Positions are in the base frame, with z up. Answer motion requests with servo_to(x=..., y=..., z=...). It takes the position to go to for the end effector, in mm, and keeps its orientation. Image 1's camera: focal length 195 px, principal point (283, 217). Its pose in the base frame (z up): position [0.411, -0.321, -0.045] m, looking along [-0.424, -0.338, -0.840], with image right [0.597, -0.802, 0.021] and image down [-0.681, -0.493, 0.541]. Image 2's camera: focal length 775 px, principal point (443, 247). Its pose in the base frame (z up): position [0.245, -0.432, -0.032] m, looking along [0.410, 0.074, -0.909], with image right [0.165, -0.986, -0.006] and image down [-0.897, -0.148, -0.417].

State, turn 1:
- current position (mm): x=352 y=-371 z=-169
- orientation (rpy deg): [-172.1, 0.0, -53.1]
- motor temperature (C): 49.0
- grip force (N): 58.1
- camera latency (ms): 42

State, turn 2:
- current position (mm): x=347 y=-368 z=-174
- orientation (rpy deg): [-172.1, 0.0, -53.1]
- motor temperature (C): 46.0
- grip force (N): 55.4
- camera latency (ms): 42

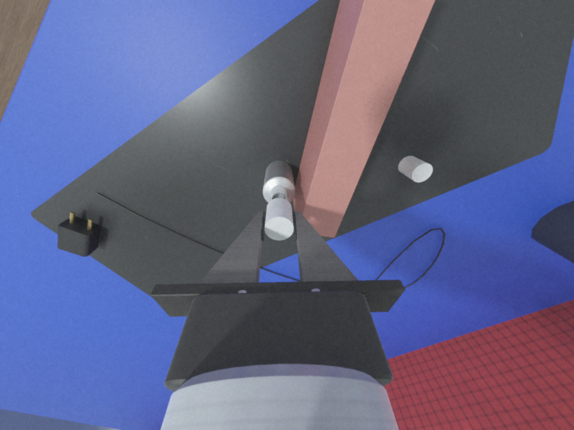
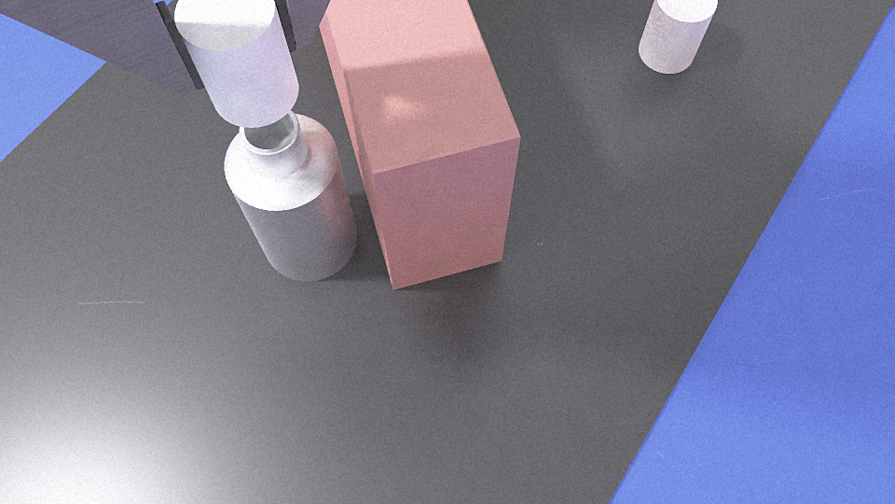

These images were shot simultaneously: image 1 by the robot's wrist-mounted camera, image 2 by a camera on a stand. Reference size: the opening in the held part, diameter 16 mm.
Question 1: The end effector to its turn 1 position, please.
servo_to(x=352, y=-371, z=-169)

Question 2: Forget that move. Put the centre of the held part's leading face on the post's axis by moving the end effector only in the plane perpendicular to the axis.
servo_to(x=347, y=-368, z=-174)

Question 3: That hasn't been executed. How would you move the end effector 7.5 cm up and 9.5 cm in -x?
servo_to(x=252, y=-368, z=-99)
